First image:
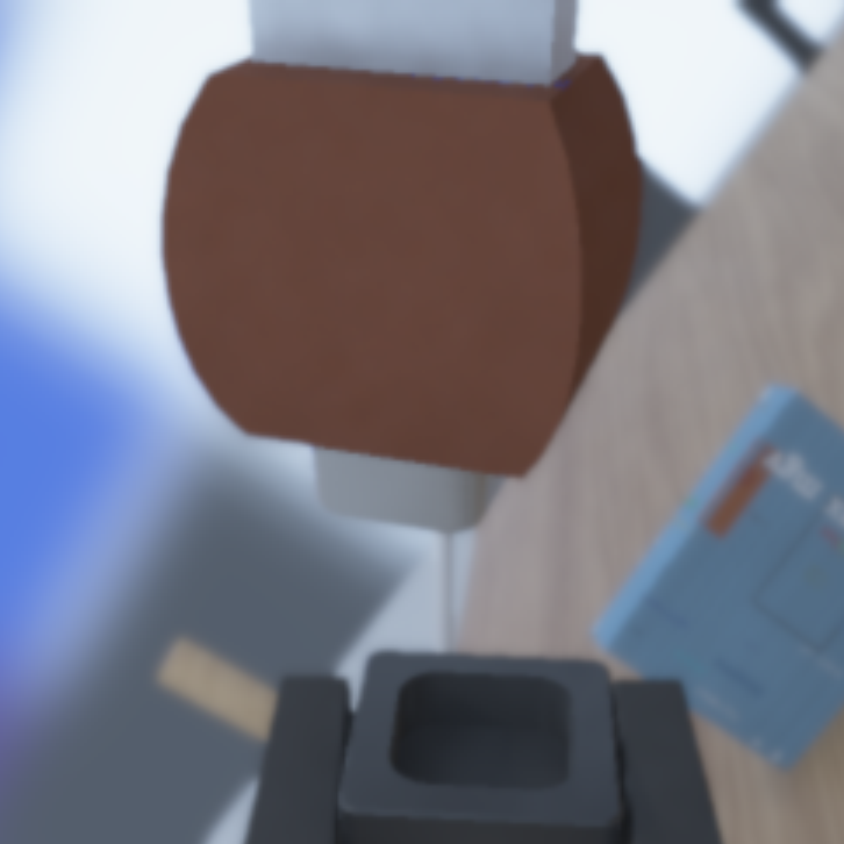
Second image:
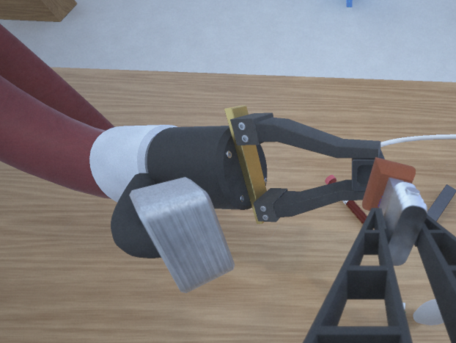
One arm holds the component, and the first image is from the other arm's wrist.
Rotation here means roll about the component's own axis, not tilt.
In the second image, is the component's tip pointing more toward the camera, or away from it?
away
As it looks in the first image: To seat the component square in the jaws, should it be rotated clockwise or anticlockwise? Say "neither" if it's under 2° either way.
anticlockwise
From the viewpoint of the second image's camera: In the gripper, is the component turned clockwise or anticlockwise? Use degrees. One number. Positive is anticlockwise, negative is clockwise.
-13.6
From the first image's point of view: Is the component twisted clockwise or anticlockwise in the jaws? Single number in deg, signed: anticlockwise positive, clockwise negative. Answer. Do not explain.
-13.6
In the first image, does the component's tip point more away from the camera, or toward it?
away
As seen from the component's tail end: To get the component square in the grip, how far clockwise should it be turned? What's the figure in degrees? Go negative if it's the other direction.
-13.6
